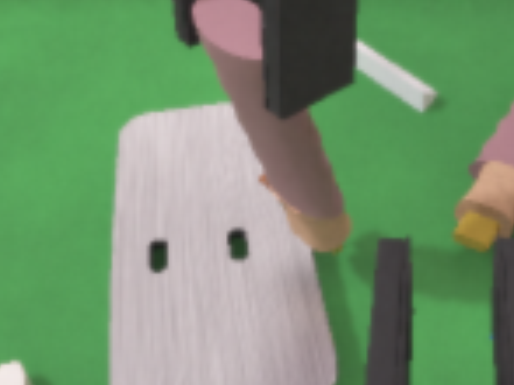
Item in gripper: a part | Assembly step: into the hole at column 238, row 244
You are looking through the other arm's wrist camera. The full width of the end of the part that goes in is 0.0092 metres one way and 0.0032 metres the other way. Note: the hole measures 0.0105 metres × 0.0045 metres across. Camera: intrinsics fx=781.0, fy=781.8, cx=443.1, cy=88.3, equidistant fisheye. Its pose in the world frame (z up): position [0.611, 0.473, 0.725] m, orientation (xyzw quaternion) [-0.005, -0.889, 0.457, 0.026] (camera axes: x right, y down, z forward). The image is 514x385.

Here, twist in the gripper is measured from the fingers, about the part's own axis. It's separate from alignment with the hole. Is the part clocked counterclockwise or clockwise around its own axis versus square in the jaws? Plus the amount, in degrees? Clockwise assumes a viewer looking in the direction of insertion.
Can't tell exactly from this view: somewhere between 10 deg clockwise and 18 deg counterclockwise. I'd look again from closer, or from another side.

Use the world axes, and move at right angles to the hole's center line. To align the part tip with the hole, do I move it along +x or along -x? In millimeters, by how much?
+x, 20.5 mm

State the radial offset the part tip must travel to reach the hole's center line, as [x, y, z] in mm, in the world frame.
[20.5, 0.3, 0.0]

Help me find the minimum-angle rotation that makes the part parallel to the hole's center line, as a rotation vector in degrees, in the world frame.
[15, -8, 0]

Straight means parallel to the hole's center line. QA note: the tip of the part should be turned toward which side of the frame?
Left

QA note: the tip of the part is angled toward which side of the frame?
Right

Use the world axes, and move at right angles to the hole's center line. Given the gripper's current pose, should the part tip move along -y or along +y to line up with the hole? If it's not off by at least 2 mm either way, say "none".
none

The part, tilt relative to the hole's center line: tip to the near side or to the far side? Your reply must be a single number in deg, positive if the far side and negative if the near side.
13

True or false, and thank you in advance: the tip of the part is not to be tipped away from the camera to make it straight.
True

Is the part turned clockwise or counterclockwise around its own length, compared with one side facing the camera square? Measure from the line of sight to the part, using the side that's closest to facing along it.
counterclockwise

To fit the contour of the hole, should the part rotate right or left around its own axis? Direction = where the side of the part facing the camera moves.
left
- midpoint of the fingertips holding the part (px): (261, 60)
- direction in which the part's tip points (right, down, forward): [0.09, 0.63, 0.77]
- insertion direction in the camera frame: [-0.04, 0.81, 0.58]
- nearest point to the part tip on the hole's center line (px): (236, 238)
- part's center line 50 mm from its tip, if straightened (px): (313, 50)
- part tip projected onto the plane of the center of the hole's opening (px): (328, 246)
